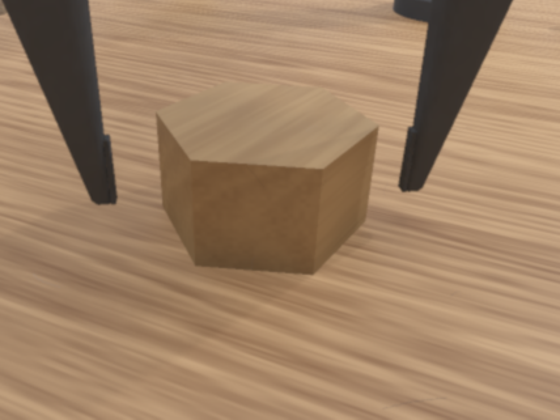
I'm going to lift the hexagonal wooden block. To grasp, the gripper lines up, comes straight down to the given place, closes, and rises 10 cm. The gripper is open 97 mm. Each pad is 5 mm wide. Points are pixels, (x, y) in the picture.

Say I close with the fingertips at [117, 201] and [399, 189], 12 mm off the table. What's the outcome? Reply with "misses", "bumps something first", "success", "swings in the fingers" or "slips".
success
